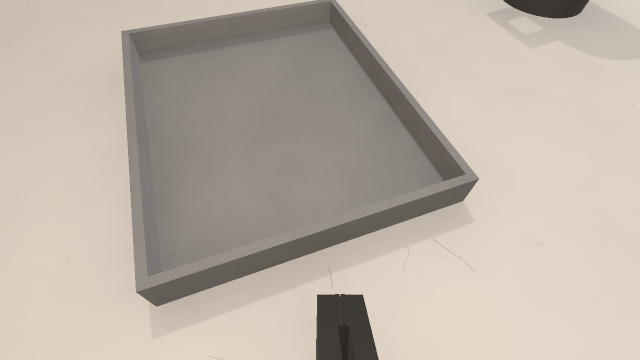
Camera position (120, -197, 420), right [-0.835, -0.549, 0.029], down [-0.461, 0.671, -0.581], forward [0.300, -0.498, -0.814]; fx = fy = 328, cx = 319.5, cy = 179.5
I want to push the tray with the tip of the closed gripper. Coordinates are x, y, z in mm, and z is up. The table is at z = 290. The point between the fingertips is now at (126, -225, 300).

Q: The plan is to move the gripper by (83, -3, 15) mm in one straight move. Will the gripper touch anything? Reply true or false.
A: true
